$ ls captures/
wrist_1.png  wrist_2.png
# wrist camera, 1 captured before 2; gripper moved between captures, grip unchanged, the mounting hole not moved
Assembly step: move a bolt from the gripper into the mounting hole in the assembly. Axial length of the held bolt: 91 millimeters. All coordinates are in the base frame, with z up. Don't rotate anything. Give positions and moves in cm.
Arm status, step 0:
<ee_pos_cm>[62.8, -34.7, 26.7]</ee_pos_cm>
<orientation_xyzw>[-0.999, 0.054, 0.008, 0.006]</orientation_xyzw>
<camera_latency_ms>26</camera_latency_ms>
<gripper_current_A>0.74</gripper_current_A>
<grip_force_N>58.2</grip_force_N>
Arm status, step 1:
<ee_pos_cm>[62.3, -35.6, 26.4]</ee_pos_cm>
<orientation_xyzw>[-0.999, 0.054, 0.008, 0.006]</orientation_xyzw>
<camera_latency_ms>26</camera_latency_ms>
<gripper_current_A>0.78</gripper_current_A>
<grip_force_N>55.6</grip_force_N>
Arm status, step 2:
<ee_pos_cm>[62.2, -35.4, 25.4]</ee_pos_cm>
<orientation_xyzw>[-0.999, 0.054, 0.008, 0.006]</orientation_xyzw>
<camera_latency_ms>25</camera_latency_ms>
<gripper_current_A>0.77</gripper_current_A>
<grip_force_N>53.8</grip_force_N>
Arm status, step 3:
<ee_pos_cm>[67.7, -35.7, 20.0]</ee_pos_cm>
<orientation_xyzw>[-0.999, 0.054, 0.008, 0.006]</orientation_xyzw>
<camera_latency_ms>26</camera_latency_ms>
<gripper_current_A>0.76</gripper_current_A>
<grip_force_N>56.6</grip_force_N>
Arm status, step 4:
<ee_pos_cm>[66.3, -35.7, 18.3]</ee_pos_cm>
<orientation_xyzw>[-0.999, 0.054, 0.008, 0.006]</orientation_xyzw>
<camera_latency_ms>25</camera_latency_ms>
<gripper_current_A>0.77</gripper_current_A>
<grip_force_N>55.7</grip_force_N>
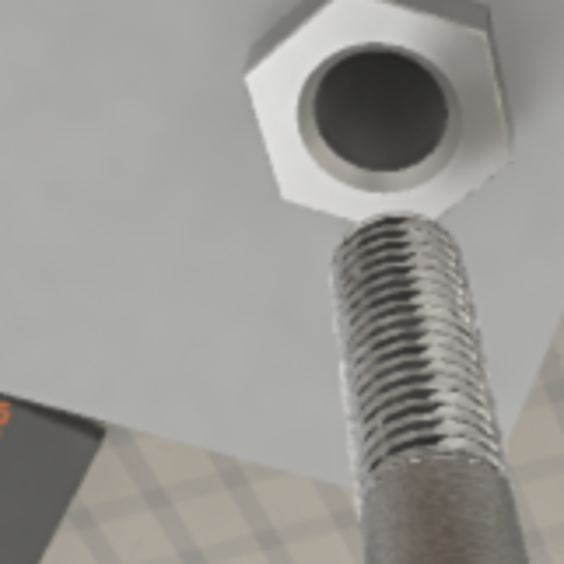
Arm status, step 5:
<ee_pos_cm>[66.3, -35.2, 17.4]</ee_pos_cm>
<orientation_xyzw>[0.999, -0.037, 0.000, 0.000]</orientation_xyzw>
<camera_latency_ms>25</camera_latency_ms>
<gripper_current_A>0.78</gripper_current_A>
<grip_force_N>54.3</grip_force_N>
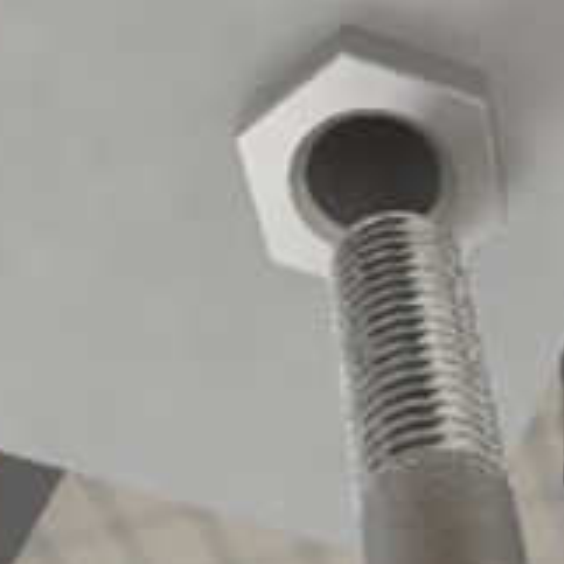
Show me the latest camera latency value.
25 ms
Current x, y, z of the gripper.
[66.3, -35.2, 17.4]
